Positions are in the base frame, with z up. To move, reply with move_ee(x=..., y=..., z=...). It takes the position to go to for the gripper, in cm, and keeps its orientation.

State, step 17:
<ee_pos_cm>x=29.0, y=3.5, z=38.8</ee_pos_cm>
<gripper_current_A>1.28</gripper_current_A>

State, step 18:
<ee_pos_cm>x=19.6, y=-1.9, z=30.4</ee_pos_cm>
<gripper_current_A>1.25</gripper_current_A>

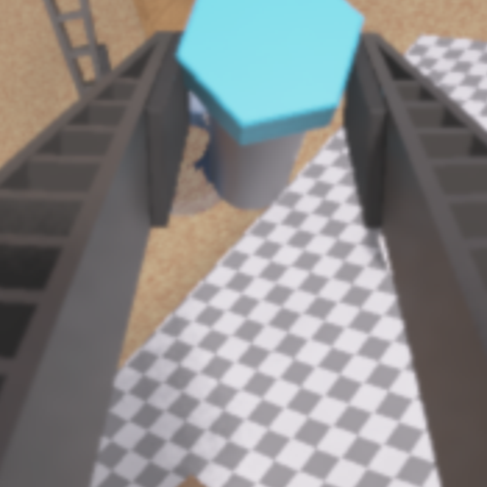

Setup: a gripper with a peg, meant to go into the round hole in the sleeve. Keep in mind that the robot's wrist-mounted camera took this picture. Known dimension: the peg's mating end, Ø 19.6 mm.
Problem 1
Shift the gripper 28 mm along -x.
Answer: move_ee(x=16.8, y=-1.9, z=30.4)

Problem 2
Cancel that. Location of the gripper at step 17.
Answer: x=29.0, y=3.5, z=38.8

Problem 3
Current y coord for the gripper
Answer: -1.9
